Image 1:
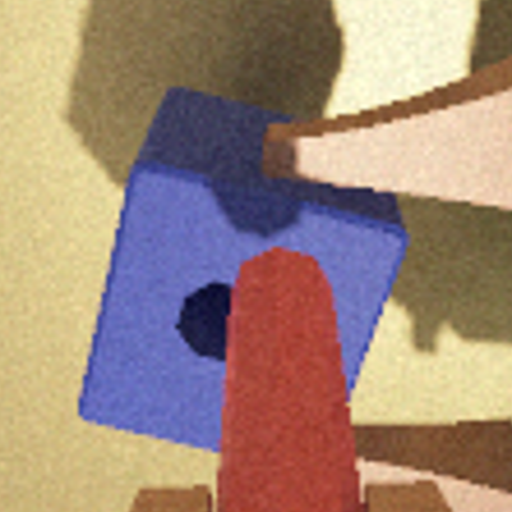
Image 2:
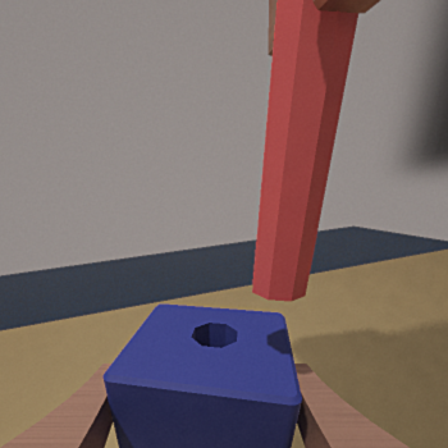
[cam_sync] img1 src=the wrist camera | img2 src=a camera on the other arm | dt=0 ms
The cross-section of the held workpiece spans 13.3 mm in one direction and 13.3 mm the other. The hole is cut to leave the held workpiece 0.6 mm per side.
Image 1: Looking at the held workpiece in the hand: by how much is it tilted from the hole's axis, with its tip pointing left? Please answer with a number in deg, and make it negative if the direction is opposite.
1
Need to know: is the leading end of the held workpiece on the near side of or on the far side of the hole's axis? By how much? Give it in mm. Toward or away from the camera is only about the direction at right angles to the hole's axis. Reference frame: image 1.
near side, 16 mm
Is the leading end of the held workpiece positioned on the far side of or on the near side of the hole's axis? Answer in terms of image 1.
near side
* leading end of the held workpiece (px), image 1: (281, 292)
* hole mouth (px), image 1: (222, 322)
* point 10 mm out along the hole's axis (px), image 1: (218, 352)
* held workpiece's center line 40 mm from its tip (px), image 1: (286, 464)
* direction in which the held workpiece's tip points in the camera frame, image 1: [0.03, -0.44, 0.90]
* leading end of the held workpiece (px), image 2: (277, 290)
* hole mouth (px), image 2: (214, 334)
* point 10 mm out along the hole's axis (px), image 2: (215, 306)
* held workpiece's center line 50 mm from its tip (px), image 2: (312, 32)
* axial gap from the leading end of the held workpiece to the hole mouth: 19 mm
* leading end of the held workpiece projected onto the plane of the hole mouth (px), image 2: (269, 349)
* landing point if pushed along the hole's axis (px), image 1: (281, 239)
